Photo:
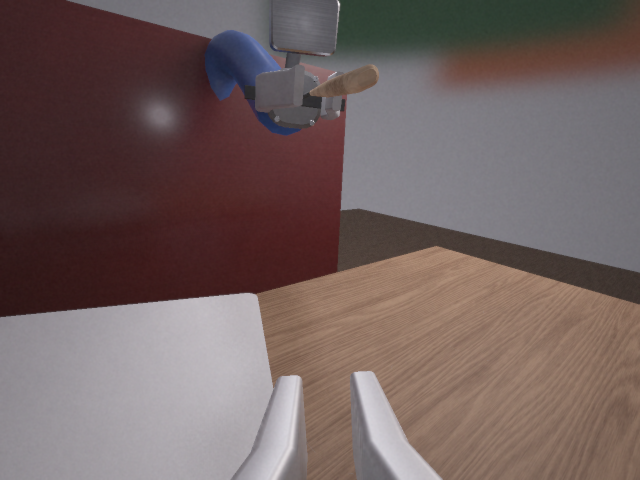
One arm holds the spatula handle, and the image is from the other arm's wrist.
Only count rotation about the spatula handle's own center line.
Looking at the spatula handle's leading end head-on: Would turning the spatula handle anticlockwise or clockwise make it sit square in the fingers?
clockwise
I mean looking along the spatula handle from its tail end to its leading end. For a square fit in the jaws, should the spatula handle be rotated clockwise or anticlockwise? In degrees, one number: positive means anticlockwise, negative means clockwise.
+29
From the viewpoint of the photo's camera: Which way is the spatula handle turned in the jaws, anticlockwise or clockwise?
anticlockwise
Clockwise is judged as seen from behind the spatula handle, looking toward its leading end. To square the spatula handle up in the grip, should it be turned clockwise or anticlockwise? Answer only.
anticlockwise
